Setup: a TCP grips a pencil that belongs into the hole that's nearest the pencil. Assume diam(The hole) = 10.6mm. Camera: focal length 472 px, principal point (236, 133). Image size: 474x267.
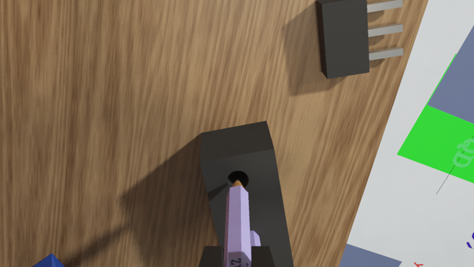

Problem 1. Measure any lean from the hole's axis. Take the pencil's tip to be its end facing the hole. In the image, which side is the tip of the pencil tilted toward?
Right
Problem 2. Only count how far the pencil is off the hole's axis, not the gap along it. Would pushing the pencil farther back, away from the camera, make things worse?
No
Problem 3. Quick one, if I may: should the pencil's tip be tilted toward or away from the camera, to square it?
Toward
